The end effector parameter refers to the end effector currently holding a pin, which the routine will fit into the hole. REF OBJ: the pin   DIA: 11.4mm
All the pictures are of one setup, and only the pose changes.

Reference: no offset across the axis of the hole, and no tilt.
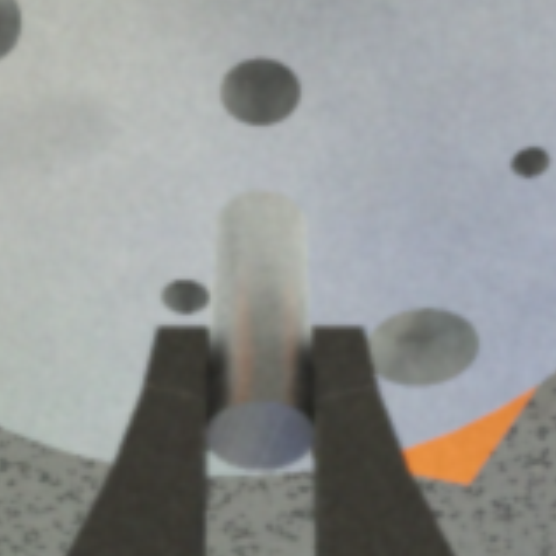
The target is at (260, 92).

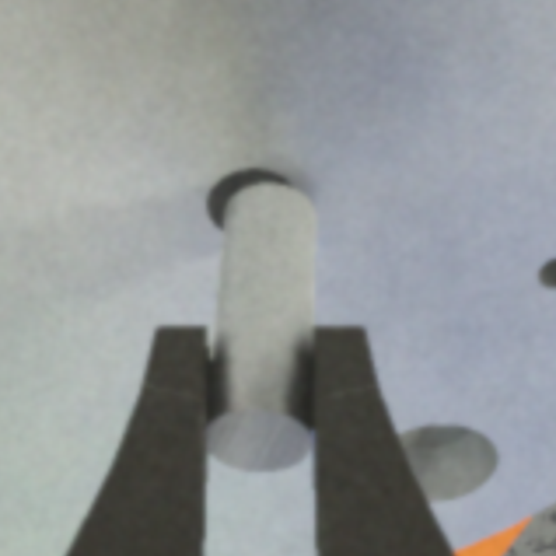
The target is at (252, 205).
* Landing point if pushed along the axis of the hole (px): (269, 208)
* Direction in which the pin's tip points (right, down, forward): [0.05, -0.73, 0.68]

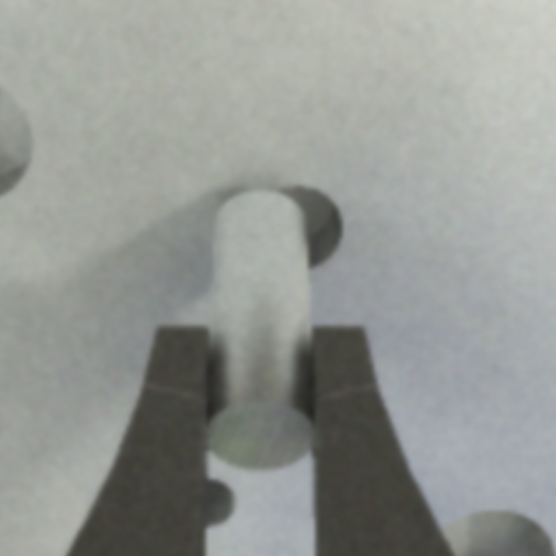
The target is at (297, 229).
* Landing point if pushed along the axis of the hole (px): (259, 220)
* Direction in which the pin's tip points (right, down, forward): [0.00, -0.69, 0.73]

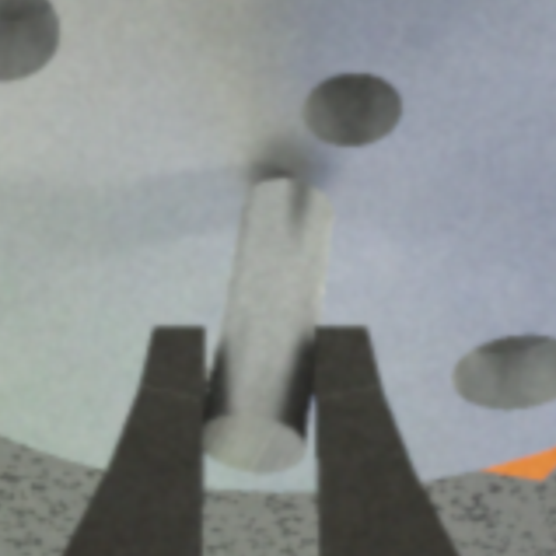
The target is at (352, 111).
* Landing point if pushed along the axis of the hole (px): (287, 190)
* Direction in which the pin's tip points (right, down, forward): [0.13, -0.76, 0.63]

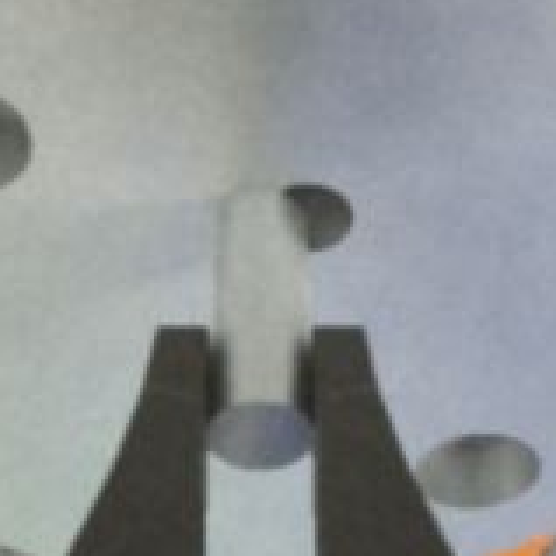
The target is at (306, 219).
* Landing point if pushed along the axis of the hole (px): (260, 224)
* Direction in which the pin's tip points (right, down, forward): [0.00, -0.69, 0.73]
